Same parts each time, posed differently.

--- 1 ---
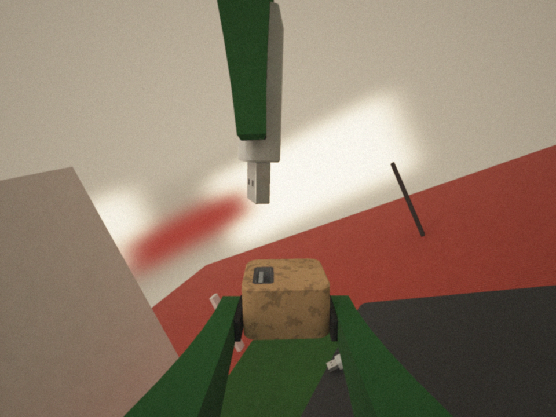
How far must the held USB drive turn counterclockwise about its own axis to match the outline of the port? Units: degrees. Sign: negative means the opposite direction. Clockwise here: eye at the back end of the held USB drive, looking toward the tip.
-15.8
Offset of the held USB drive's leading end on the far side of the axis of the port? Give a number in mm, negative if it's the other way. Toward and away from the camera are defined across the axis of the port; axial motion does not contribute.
-1.0
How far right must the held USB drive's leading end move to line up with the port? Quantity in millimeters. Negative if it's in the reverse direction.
+1.2
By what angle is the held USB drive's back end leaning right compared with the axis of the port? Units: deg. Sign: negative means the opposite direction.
+2.6
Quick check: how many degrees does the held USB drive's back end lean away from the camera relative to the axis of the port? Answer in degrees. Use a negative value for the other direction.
-0.2
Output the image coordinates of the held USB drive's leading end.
(257, 201)
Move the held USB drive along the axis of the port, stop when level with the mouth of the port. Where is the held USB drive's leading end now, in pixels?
(259, 276)
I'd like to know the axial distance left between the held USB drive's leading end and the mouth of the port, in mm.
24.4

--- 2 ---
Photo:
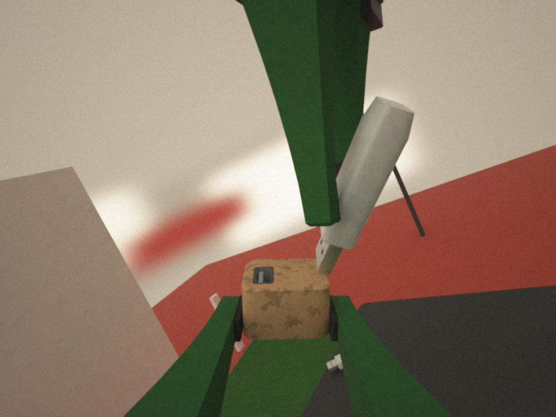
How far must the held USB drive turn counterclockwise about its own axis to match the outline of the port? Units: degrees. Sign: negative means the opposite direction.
+2.6
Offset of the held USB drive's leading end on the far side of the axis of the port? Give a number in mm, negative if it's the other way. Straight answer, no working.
+5.3
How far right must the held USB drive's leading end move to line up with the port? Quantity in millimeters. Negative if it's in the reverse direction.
-19.4
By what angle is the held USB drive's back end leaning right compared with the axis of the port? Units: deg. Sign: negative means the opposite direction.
+17.6
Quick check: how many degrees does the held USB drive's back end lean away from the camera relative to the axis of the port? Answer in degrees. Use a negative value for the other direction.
-19.7
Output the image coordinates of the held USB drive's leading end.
(322, 261)
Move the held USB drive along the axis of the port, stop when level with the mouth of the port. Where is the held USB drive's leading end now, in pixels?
(322, 268)
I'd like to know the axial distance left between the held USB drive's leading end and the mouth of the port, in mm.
2.6

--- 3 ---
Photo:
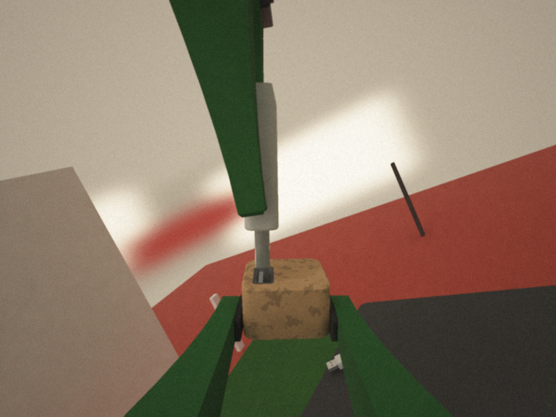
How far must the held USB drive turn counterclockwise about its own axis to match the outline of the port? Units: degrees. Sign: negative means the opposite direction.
0.0
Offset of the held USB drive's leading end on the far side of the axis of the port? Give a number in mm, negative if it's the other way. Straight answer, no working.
0.0
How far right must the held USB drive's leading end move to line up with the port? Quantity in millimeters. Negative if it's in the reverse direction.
0.0
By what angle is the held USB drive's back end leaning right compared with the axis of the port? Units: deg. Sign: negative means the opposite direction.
0.0
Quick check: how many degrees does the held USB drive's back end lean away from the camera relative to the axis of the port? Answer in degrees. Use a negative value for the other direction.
-0.1
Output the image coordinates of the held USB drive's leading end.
(263, 261)
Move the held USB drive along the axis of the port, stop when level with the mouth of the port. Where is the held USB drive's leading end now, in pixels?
(263, 274)
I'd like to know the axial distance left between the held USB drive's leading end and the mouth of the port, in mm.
4.5

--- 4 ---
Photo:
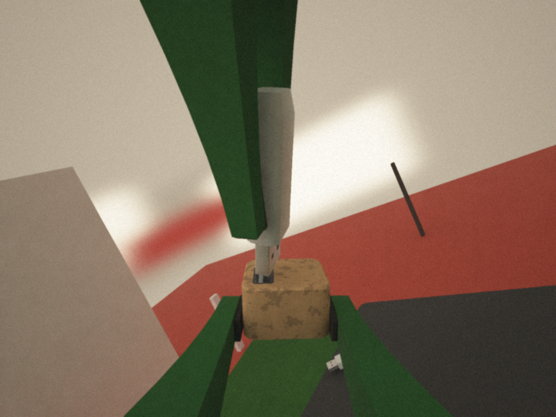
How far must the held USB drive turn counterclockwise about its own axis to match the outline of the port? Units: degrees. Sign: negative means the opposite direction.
+18.6
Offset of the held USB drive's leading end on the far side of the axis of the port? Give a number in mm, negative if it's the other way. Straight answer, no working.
+0.5
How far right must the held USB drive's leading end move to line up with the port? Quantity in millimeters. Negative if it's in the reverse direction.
-1.6
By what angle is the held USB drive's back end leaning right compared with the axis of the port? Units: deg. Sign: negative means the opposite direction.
+1.6
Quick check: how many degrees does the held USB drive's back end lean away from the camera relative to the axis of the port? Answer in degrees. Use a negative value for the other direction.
-16.3
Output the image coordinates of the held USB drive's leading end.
(268, 264)
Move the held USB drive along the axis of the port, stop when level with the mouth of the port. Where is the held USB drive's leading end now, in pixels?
(268, 274)
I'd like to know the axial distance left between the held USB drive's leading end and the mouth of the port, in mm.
3.2
